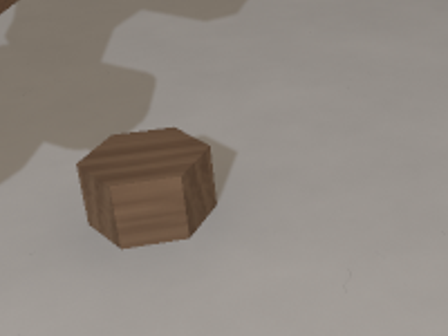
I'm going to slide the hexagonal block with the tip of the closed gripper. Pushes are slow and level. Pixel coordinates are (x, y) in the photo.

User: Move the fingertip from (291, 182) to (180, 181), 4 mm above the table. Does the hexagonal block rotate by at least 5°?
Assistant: Yes.

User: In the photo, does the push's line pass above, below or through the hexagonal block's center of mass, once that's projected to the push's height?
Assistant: Above it

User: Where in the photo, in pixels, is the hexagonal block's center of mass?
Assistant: (149, 185)

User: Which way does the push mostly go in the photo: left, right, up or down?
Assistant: left
